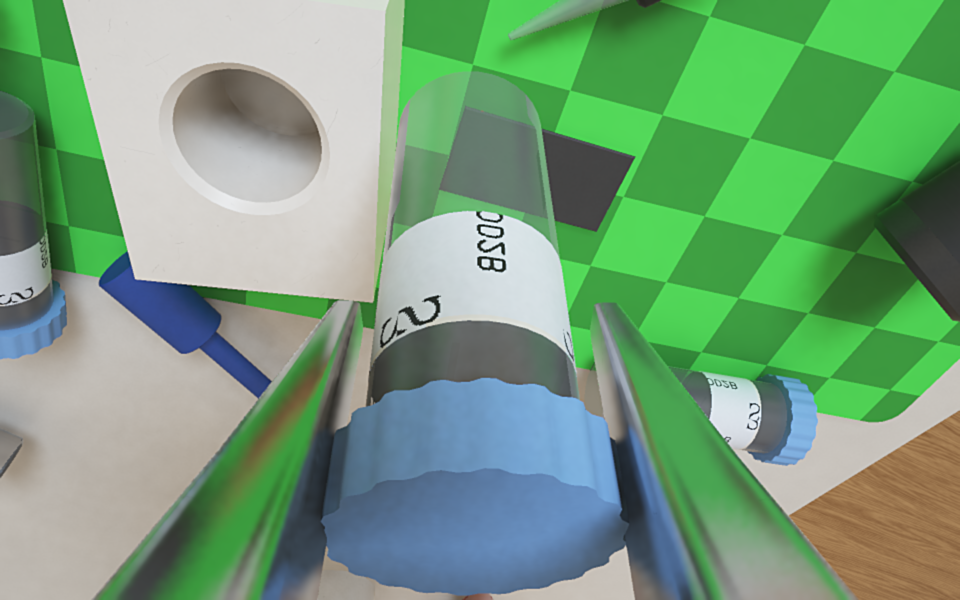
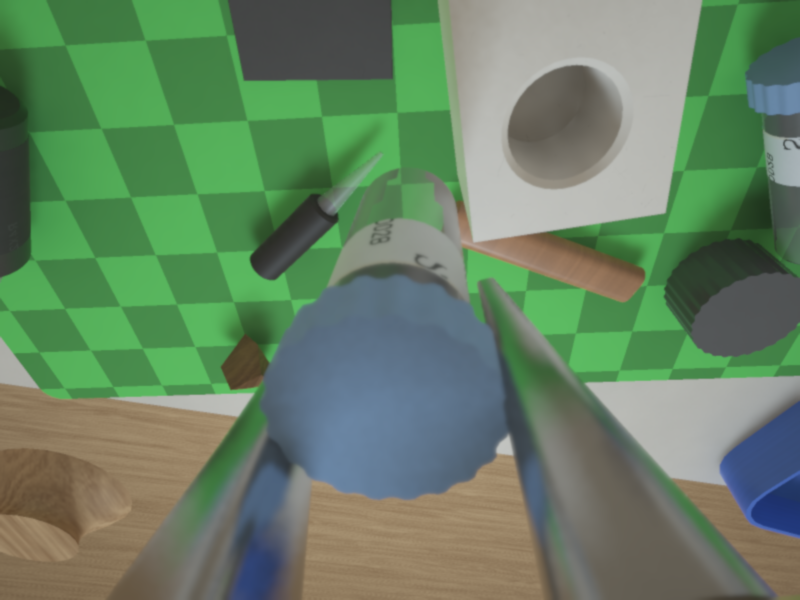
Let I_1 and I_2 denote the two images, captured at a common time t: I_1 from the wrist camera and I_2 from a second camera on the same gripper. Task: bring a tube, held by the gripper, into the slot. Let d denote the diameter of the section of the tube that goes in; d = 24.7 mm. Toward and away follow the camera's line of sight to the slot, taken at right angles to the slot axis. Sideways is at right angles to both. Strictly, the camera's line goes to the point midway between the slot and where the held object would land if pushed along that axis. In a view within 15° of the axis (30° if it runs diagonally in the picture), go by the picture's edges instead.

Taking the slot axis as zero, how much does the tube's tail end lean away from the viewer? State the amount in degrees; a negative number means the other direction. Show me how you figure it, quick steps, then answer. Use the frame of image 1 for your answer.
If it were straight, the tube would be seen about 26° from end-on
It's seen about 33° from end-on
Its tail end leans 33 - 26 = 7° away from the viewer, so its tip points toward the viewer
Answer: 7
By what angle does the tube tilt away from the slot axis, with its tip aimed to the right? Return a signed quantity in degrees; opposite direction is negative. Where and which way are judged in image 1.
-3
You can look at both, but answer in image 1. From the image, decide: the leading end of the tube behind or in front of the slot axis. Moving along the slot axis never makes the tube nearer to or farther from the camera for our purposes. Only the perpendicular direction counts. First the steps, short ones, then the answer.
Image 1: tip at (469, 134), slot at (245, 144)
Image 2: tip at (408, 214), slot at (566, 128)
Let g be the gap along the axis, d the offset away from image 1's camera, and s the offset to the right in image 1
s ≈ 37.1 mm
In image 1 it looks -21.1 mm out along the axis: 0.54 g + 0.81 d - 0.22 s = -21.1
In image 2 it looks -10.8 mm out along the axis: 0.42 g - 0.56 d - 0.71 s = -10.8
Solving: g = 8.3 mm, d = -21.5 mm
Answer: in front
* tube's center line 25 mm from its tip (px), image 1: (471, 230)
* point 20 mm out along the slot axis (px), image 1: (213, 201)
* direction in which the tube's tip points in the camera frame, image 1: [-0.02, -0.74, 0.67]
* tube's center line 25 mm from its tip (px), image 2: (403, 256)
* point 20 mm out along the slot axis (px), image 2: (592, 158)
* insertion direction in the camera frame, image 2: [0.01, -0.60, 0.80]
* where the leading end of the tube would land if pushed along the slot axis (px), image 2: (407, 200)
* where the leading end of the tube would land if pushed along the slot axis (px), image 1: (470, 113)
